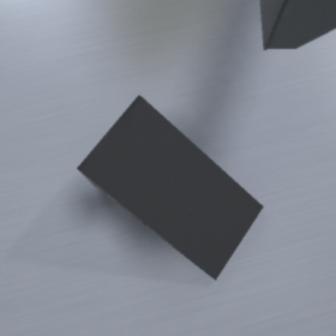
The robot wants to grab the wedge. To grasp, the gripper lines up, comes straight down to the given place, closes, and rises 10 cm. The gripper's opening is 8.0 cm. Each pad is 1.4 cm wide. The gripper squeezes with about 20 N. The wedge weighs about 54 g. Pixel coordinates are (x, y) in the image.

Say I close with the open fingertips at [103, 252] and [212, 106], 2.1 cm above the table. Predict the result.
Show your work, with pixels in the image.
Way in: clear.
The fingers overlap it by 0.8 cm from their tips.
Width at the pads: 3.9 cm
Once gripped, the pads press on it head-on.
Weight: about 54 g
Center of mass: [160, 178], 0.0 cm horizontally from the middle of where it's gripped
The pads can hold that.
Answer: It's held firmly, and lifts cleanly.
